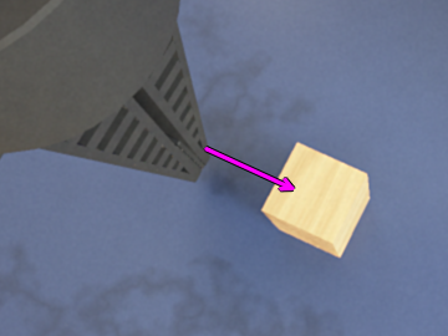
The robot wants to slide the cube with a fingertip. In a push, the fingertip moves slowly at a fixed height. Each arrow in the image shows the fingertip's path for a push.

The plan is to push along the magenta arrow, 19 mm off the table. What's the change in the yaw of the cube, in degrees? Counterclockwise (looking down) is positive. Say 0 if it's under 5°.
0
